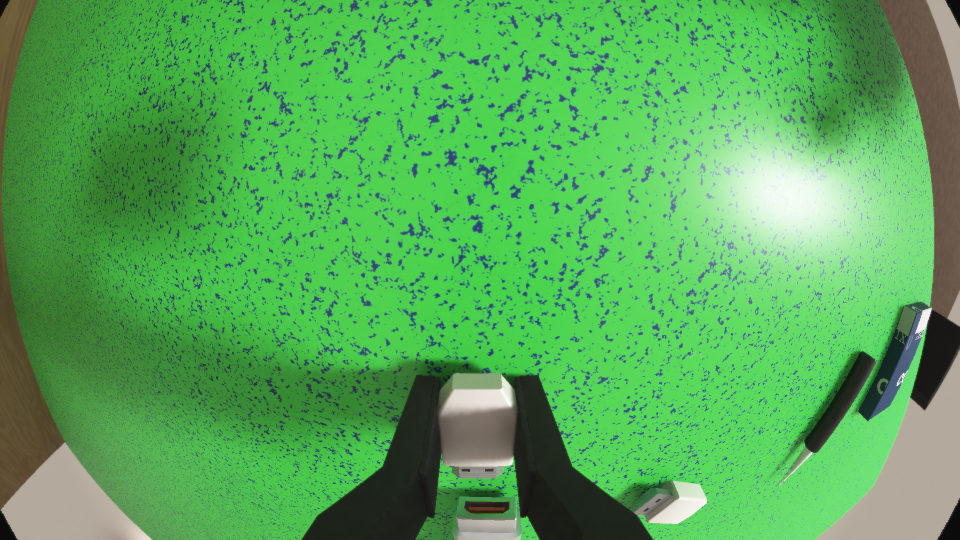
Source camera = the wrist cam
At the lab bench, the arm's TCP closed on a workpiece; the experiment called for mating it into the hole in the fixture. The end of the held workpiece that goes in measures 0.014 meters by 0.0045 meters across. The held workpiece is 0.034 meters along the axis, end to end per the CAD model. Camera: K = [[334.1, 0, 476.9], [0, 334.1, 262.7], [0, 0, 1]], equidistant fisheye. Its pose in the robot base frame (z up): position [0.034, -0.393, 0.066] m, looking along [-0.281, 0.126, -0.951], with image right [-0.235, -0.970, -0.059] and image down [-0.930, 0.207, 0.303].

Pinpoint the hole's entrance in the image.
(486, 507)

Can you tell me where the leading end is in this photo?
(477, 472)

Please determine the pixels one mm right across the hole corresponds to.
3.2

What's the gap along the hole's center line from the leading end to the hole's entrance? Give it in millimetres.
19.7 mm

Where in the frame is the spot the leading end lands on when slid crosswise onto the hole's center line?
(485, 473)

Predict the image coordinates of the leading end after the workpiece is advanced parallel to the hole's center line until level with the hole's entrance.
(480, 506)

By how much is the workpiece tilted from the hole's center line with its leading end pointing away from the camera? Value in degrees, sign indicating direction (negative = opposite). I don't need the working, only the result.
1

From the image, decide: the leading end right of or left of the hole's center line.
left

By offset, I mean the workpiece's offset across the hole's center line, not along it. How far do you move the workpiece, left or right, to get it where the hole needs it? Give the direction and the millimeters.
2.1 mm right

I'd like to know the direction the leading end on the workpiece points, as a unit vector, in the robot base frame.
[-0.97, 0.23, -0.01]

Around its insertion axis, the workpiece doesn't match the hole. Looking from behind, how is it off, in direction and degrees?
Counter-clockwise by 3°

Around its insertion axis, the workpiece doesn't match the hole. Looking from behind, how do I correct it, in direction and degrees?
Clockwise by 3°

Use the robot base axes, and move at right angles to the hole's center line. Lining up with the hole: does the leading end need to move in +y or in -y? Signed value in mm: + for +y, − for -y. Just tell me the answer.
-2.1

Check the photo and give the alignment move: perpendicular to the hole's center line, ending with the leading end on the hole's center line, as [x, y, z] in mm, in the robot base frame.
[-0.4, -2.1, 0.3]

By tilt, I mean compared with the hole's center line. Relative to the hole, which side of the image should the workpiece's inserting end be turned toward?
Right

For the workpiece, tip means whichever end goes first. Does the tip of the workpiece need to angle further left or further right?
Further right

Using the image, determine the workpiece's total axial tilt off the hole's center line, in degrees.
2°
